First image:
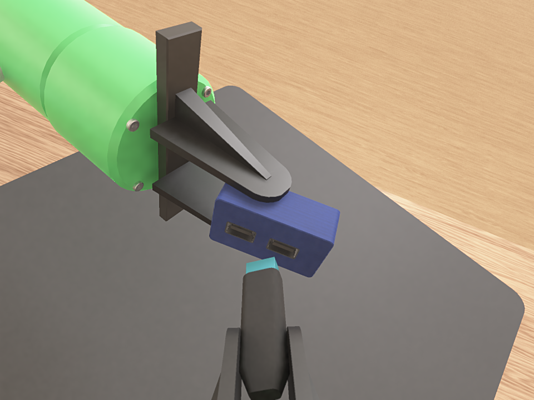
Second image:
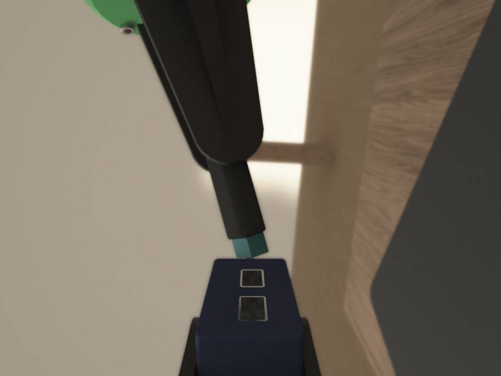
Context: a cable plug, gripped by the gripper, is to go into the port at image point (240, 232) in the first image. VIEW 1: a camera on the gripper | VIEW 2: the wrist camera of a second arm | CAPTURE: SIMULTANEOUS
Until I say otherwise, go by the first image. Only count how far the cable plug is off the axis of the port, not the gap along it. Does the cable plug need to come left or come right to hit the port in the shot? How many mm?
Left, 12.1 mm
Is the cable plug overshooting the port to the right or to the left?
right
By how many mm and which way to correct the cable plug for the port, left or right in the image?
12.1 mm left
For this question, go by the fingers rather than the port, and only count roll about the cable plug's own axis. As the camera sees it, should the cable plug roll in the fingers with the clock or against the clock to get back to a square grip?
with the clock
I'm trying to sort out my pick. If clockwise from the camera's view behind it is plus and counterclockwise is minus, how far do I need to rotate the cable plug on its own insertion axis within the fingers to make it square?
16°
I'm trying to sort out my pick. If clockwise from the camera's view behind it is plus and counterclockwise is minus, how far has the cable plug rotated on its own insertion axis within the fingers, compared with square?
-16°
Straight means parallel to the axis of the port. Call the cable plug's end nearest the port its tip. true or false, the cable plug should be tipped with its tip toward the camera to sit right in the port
true
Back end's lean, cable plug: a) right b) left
a
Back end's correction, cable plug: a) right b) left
b
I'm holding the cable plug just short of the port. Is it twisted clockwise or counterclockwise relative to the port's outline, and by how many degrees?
Counterclockwise, 31 degrees.
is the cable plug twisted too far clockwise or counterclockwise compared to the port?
counterclockwise
